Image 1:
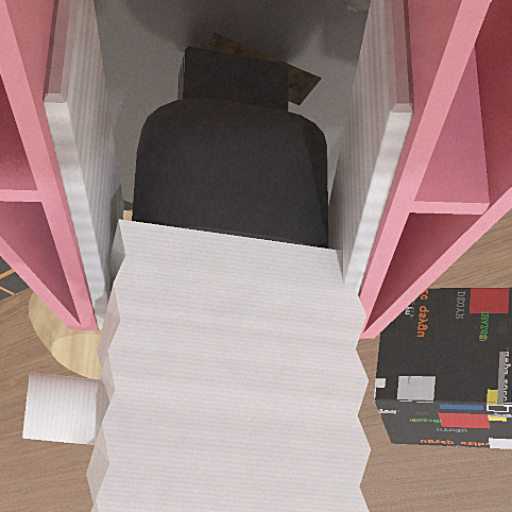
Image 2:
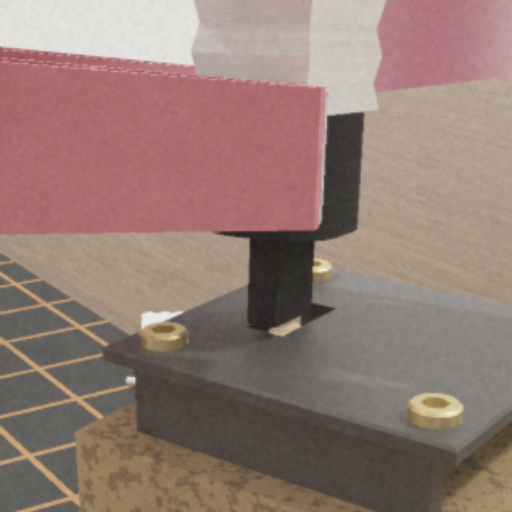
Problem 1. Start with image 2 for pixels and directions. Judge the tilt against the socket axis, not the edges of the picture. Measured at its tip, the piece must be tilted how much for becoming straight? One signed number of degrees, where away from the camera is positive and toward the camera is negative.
+7°
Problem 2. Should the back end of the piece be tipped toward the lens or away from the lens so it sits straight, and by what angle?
Toward the lens, 7°
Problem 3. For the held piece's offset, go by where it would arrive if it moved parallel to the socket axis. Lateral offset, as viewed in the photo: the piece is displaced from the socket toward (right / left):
Left
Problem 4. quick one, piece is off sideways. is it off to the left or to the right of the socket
to the left
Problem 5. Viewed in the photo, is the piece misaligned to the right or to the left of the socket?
Left
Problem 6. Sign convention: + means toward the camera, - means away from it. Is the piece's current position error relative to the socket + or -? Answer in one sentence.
The error is +.
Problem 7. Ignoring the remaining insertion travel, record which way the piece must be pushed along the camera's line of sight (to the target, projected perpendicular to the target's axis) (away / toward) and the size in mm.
Away, 3 mm
